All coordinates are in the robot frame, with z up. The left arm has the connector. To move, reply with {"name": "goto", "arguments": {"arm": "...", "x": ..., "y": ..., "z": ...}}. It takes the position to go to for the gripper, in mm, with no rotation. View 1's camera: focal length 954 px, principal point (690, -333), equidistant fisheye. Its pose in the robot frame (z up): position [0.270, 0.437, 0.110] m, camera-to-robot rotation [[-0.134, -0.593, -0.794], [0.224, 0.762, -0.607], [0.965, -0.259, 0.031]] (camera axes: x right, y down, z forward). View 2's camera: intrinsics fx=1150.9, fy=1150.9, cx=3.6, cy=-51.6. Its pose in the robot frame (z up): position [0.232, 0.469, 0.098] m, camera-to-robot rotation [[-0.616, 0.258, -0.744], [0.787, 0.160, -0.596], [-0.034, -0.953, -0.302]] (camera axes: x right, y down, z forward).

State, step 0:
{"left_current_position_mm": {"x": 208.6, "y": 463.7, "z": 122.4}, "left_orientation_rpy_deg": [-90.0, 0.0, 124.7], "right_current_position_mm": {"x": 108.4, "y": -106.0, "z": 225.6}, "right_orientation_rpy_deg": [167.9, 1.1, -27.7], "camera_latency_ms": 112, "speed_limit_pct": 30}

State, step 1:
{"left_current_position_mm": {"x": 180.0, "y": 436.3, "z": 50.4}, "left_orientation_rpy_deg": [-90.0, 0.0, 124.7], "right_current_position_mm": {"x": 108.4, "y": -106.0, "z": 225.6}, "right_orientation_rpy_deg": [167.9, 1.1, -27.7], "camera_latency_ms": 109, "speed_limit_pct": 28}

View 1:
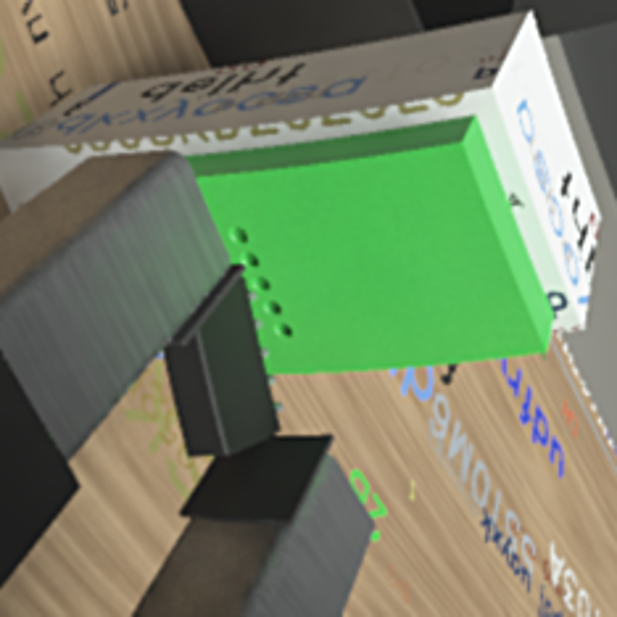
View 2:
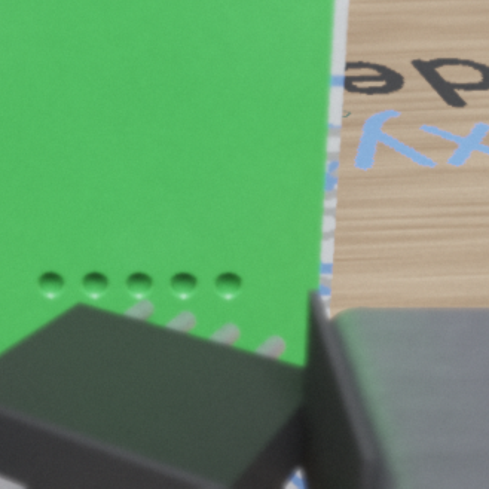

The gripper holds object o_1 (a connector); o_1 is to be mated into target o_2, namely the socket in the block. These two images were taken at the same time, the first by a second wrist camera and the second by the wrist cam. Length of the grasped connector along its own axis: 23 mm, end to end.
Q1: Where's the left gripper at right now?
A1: {"x": 180.0, "y": 436.3, "z": 50.4}
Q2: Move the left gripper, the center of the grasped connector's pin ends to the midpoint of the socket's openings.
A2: {"name": "goto", "arguments": {"arm": "left", "x": 179.1, "y": 427.8, "z": 50.7}}
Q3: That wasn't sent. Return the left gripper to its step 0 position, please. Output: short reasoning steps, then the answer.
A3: Now at {"x": 180.0, "y": 436.3, "z": 50.4}
Move by {"x": 28.6, "y": 27.4, "z": 72.0}
x: 180.0 + 28.6 = 208.6
y: 436.3 + 27.4 = 463.7
z: 50.4 + 72.0 = 122.4
So: {"name": "goto", "arguments": {"arm": "left", "x": 208.6, "y": 463.7, "z": 122.4}}
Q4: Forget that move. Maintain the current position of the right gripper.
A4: {"name": "goto", "arguments": {"arm": "right", "x": 108.4, "y": -106.0, "z": 225.6}}
